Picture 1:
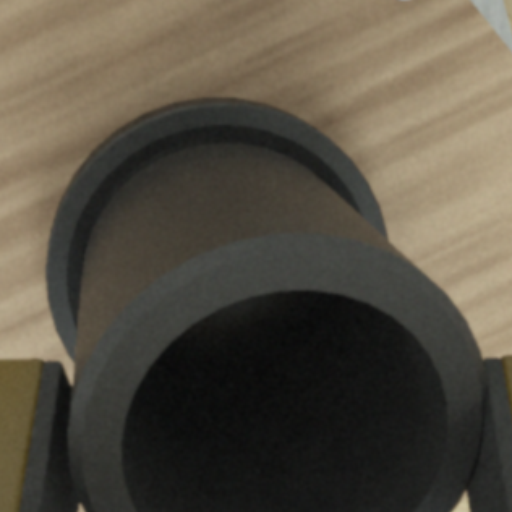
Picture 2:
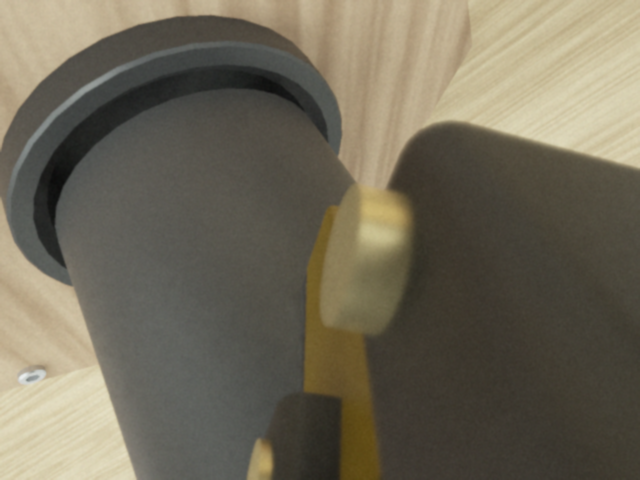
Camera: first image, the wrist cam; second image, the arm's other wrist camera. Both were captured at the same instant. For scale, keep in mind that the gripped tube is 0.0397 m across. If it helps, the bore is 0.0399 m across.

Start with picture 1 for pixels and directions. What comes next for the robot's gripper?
It's lined up and straight, so push it straight in.
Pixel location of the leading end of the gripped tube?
(225, 286)
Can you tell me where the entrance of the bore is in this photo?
(224, 282)
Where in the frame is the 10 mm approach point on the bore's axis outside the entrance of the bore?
(233, 306)
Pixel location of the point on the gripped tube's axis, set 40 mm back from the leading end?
(277, 416)
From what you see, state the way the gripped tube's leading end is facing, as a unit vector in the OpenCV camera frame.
[-0.18, -0.40, 0.90]
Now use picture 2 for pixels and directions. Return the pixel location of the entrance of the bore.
(198, 194)
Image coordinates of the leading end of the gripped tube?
(203, 202)
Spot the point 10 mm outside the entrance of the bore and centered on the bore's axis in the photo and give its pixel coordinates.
(224, 244)
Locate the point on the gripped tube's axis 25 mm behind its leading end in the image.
(277, 345)
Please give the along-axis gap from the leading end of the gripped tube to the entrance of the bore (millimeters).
1.7 mm
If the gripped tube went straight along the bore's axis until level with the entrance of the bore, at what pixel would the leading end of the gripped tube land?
(198, 194)
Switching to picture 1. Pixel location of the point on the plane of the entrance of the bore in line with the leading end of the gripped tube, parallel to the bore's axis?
(224, 282)
